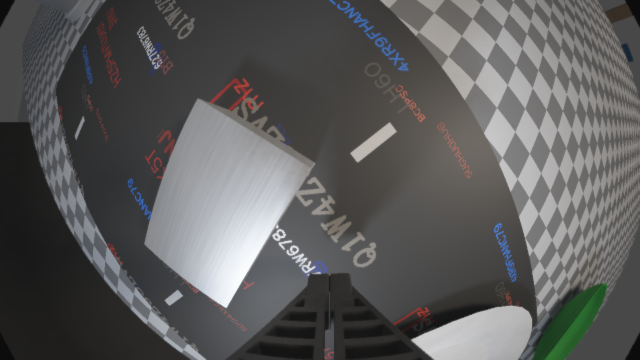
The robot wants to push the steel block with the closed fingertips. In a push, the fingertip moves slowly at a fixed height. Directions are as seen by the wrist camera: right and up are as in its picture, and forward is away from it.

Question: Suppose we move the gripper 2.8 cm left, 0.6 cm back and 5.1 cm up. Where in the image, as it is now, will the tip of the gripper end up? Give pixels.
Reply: [267, 180]

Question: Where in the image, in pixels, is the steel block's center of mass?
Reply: [221, 206]

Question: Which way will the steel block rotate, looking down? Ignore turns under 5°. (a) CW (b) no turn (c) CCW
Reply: c

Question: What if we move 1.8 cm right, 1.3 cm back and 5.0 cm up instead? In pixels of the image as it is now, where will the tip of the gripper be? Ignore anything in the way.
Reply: [374, 181]
